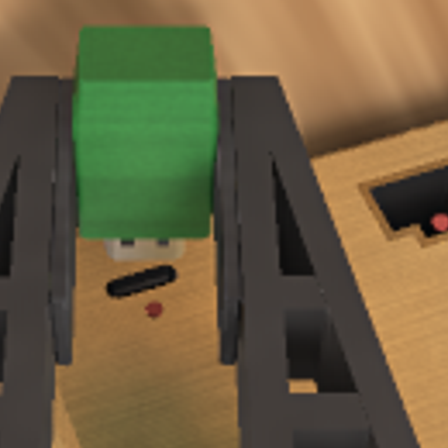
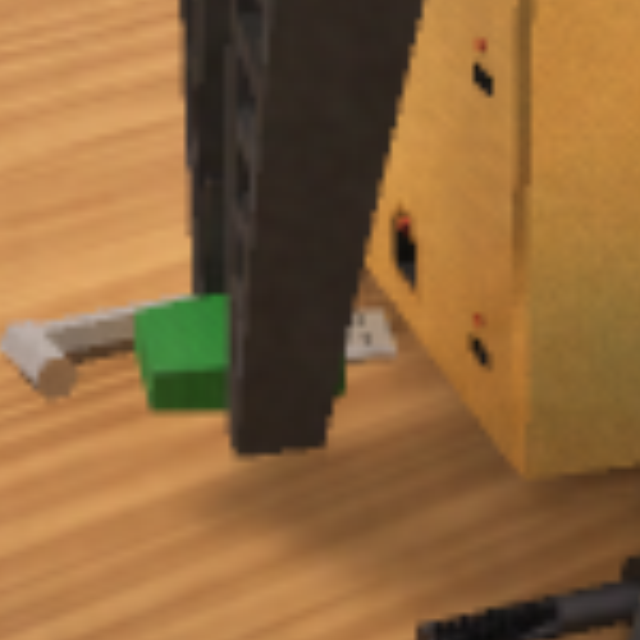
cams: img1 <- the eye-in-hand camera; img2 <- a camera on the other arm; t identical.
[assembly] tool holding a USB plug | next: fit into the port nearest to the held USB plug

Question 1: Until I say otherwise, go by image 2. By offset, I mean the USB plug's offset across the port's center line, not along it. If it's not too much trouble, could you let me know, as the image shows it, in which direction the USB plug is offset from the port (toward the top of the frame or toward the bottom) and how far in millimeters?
Toward the top of the frame, 3 mm

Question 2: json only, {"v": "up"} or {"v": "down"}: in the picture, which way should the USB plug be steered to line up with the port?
{"v": "down"}

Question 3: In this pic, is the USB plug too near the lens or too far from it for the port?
Too near

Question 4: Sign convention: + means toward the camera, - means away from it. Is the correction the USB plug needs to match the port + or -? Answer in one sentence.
The correction is -.
